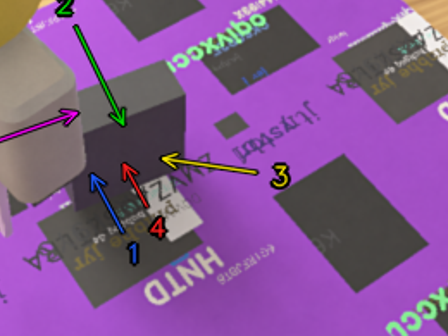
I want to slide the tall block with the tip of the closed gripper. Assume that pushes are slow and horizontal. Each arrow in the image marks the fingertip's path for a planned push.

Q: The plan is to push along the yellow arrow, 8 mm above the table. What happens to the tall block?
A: It slides, and turns counterclockwise by about 10° (seen from above).
